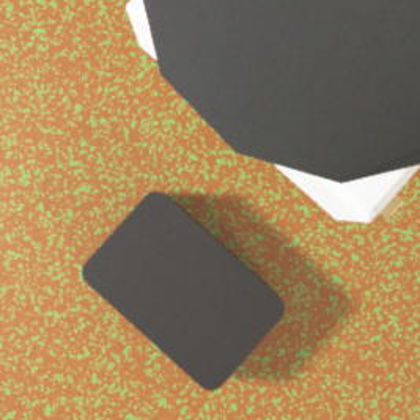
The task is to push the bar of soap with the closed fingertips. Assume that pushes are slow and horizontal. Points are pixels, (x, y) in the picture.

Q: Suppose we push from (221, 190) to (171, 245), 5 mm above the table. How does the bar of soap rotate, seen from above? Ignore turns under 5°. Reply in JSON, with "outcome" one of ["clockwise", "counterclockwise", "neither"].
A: {"outcome": "counterclockwise"}
